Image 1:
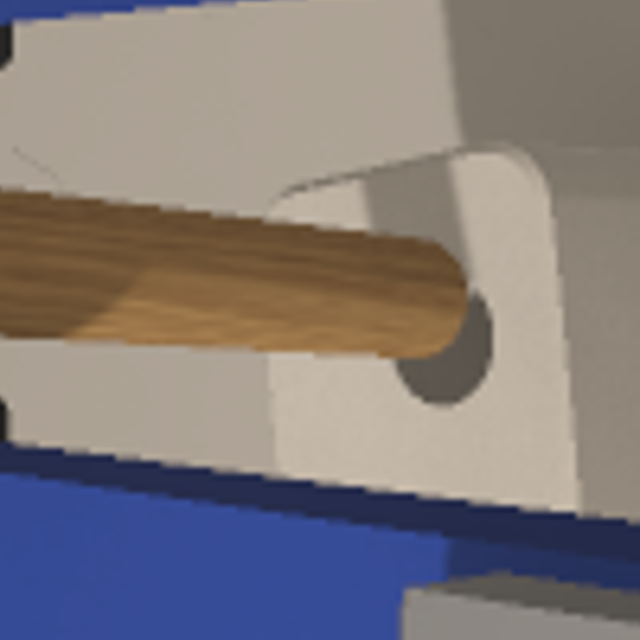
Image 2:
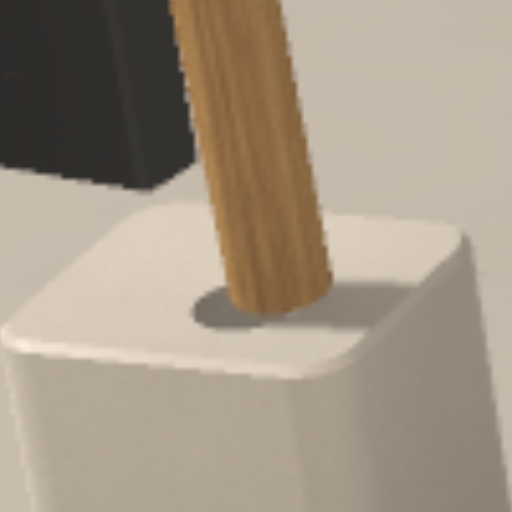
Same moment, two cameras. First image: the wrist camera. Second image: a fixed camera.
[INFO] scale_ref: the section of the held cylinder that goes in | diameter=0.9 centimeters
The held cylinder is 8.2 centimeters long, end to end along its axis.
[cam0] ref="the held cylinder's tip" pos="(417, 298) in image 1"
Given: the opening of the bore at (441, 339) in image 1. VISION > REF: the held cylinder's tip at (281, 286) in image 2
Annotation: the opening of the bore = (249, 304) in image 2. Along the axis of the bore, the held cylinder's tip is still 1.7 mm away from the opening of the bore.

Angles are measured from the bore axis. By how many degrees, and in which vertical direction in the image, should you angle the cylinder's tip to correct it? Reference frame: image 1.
3.0° up
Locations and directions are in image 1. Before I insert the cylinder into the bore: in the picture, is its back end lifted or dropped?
Lifted
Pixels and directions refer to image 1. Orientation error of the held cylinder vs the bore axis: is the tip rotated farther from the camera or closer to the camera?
Farther
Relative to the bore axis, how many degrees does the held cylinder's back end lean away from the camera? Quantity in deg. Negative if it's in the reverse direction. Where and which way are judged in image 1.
-5.8
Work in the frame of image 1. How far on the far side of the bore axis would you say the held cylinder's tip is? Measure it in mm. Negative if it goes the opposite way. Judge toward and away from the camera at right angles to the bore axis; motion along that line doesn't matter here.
1
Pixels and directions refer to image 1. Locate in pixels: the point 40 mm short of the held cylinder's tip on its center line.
(64, 268)
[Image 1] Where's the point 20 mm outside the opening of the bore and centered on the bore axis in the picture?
(263, 344)
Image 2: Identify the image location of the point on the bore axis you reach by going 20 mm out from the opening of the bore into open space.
(212, 92)
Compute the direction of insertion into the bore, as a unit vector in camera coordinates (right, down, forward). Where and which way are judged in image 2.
[0.14, 0.89, 0.44]
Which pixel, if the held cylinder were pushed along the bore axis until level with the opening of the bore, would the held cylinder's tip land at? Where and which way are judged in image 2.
(284, 304)
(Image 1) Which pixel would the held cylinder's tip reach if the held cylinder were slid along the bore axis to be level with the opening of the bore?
(431, 298)
